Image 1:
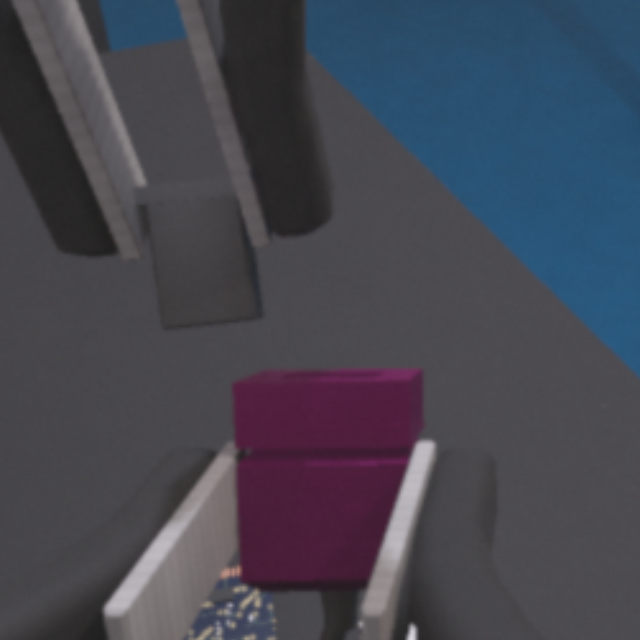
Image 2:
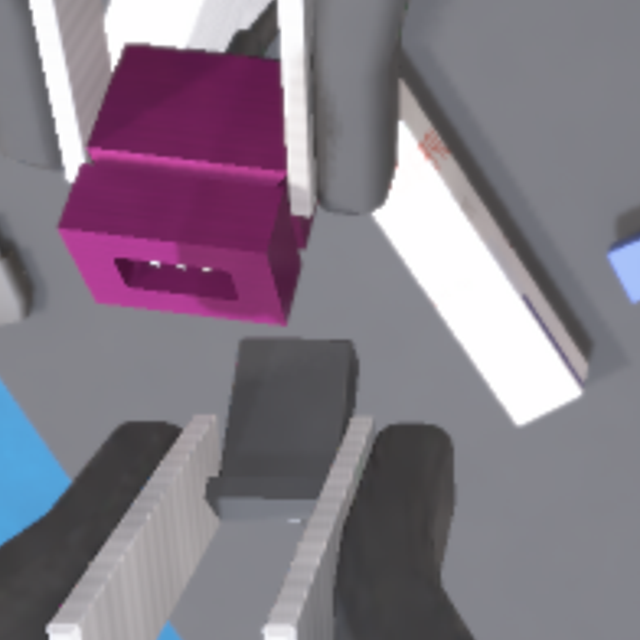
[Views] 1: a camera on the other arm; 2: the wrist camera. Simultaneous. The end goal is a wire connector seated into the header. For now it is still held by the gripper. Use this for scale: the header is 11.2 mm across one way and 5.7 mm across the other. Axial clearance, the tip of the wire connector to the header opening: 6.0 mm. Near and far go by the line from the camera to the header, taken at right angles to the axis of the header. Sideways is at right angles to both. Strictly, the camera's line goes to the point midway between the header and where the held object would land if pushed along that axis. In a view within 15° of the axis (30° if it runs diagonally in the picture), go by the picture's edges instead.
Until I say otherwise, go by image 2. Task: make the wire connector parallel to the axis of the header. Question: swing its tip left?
no

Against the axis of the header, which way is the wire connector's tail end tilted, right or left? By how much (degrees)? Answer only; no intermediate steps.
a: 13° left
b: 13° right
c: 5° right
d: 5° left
c
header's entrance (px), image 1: [333, 375]
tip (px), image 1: [214, 324]
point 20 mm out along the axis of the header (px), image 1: [327, 199]
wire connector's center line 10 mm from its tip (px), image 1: [202, 236]
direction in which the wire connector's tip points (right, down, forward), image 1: [0.11, 0.99, 0.09]
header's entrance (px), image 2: [177, 279]
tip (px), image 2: [300, 349]
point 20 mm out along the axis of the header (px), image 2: [119, 471]
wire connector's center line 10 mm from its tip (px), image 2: [288, 448]
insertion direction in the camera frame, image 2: [0.10, -0.87, 0.49]
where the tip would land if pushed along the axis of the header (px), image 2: [314, 294]
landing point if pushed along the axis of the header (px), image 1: [216, 376]

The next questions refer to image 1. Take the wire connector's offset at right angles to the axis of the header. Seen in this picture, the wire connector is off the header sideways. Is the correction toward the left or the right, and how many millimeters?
Toward the right, 12.9 mm

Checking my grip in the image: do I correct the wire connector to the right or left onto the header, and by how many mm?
Right, 12.9 mm
